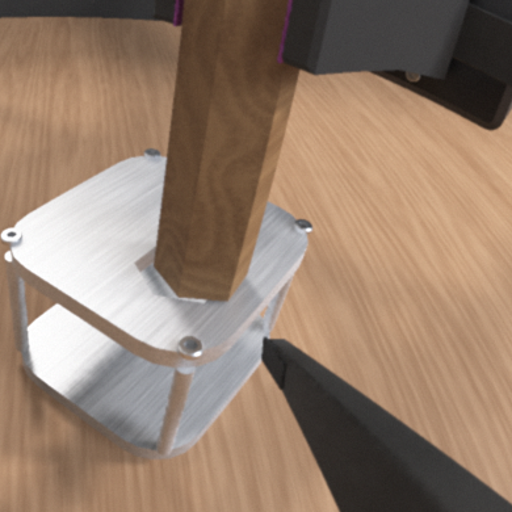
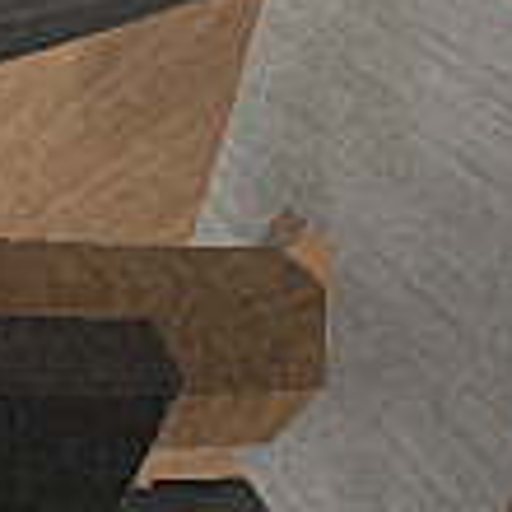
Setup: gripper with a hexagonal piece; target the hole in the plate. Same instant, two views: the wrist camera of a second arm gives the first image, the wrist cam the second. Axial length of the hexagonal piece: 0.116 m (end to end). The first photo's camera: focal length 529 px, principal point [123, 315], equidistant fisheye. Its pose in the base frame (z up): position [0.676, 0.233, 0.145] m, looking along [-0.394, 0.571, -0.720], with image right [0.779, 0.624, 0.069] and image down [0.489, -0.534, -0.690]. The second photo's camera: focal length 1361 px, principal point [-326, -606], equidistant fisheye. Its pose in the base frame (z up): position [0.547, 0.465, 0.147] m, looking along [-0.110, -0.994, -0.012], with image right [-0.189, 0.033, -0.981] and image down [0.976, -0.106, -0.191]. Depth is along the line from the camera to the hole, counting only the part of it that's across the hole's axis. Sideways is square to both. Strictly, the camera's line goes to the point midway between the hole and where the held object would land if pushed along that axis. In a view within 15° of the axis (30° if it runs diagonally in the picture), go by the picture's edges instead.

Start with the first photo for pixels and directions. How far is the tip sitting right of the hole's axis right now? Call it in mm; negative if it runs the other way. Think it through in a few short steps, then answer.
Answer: Tip at [200, 272], hole at [181, 270]
Gap along the axis ≈ 0.3 mm
Pushed straight in, it lands at [200, 272]
Its miss has a component of 18.7 px right
Scale that way ≈ 3.69 px/mm
Offset = 18.7 / 3.69 = 5.1 mm
Answer: 5.1

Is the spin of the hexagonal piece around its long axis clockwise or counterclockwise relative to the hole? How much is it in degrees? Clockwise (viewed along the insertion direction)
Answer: Counterclockwise, 6°

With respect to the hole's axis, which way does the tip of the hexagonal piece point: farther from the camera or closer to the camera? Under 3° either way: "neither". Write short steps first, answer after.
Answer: Tip at [200, 272]
50 mm back along its center line: [233, 100]
If it were straight, that would be at [236, 100]
The difference has a component of 0.5 px closer to the camera
At about 1.64 px/mm, that's 0.5 / 1.64 = 0.3 mm
Its tail end leans asin(0.3 / 50) = 0° that way
Answer: neither

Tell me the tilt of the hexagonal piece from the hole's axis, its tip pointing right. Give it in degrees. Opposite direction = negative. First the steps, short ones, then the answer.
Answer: Tip at [200, 272]
50 mm back along its center line: [233, 100]
If it were straight, that would be at [236, 100]
The difference has a component of 2.9 px left
At about 4.65 px/mm, that's 2.9 / 4.65 = 0.6 mm
Its tail end leans asin(0.6 / 50) = 1° that way, so its tip points right
Answer: 1
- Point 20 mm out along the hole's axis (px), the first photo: [193, 209]
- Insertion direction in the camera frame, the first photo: [-0.07, 0.69, 0.72]
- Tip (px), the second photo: [278, 344]
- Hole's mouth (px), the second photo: [282, 305]
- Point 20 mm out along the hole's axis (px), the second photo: [138, 308]
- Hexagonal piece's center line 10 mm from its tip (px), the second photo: [207, 346]
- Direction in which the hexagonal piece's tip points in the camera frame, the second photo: [0.98, 0.20, 0.00]
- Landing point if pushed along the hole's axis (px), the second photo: [281, 344]

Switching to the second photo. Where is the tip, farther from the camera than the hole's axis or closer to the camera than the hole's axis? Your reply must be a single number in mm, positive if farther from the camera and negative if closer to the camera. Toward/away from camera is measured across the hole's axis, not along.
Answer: 0.0
